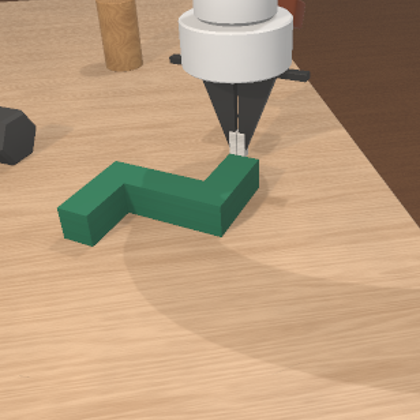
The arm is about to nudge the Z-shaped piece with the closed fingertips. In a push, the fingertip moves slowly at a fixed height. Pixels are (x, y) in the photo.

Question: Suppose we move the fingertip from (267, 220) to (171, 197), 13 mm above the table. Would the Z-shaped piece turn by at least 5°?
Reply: No
